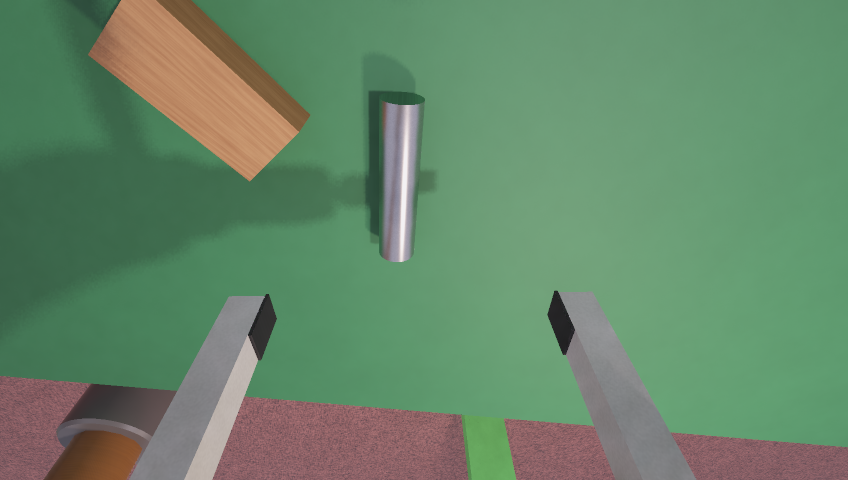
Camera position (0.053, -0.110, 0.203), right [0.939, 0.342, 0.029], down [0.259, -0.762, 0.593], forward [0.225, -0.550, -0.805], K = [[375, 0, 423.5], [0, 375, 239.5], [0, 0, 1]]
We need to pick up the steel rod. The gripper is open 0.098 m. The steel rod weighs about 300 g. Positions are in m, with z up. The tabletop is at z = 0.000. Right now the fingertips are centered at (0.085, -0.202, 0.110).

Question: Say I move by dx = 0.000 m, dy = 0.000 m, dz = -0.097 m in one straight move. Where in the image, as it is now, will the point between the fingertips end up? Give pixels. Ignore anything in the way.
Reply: (412, 178)

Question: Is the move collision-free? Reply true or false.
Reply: true

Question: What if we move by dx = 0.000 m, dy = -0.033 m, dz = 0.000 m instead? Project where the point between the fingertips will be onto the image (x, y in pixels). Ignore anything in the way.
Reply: (386, 358)

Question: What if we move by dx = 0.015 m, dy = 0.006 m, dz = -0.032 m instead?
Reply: (450, 247)
